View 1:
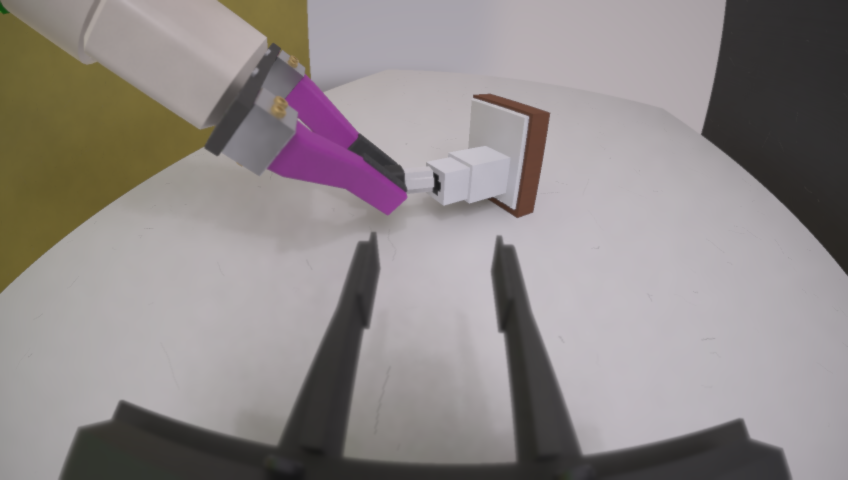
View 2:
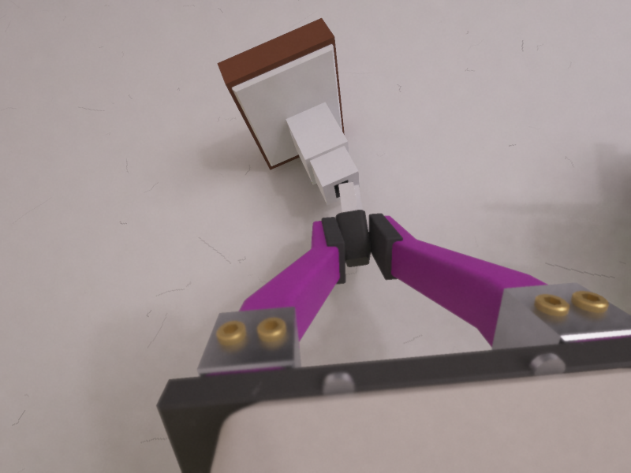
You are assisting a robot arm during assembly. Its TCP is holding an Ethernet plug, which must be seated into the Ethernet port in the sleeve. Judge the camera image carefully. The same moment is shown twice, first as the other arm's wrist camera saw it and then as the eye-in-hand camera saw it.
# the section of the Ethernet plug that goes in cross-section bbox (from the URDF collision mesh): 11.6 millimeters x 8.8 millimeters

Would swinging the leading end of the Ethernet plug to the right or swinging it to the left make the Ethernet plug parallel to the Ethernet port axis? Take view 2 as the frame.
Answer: left
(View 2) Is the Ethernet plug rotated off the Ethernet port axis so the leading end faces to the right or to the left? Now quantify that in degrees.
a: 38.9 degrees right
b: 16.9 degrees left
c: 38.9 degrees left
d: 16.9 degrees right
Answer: d
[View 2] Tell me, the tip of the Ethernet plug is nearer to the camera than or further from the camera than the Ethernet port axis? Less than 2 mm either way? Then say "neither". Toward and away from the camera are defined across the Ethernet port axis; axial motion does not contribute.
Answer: nearer
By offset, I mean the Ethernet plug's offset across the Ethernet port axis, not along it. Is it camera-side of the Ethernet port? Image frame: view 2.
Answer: Yes.
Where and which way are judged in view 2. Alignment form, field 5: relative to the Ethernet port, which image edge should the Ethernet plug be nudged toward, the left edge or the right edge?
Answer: Left edge
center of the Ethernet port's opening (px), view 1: (434, 183)
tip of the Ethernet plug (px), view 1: (431, 178)
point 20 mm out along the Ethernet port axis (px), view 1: (401, 191)
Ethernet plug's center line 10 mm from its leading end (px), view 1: (412, 180)
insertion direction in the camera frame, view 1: [0.84, -0.29, 0.46]
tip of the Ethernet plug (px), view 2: (347, 189)
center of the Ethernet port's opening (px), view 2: (342, 189)
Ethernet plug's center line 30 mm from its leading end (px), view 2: (355, 249)
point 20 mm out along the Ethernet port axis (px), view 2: (359, 223)
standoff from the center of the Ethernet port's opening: 3.3 mm
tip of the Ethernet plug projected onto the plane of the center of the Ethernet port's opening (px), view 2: (344, 183)
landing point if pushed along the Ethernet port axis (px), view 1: (436, 177)
